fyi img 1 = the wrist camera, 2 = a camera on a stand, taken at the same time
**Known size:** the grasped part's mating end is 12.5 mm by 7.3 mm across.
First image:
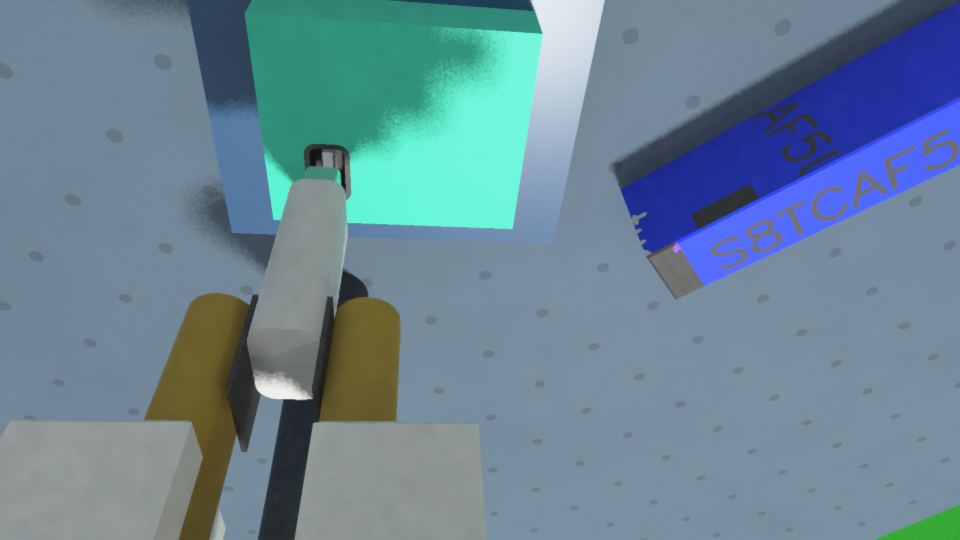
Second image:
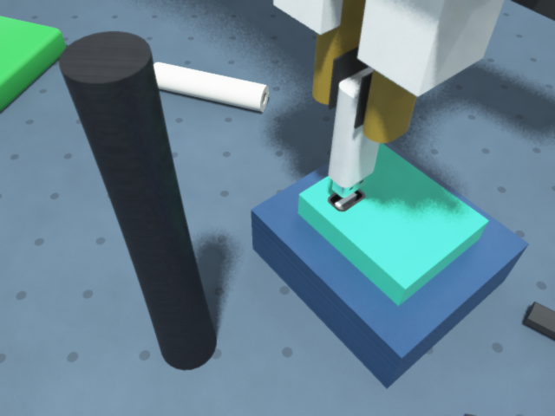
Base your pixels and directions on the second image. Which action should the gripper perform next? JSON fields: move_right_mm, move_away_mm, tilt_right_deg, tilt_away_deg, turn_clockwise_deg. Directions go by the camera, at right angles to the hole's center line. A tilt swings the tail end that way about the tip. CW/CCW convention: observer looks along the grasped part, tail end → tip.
{"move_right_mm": -0.1, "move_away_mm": -0.1, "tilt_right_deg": 0, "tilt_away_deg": 0, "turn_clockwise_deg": 0}
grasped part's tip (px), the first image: [324, 190]
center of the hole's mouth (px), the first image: [328, 173]
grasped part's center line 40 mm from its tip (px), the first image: [296, 324]
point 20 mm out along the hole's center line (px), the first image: [316, 228]
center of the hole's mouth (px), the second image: [346, 197]
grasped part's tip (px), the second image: [348, 186]
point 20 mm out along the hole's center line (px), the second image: [352, 162]
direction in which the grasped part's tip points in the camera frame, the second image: [-0.01, 0.64, 0.77]
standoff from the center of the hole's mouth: 6.9 mm
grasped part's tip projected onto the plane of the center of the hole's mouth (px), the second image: [346, 197]
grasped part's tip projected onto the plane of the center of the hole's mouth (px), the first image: [328, 173]
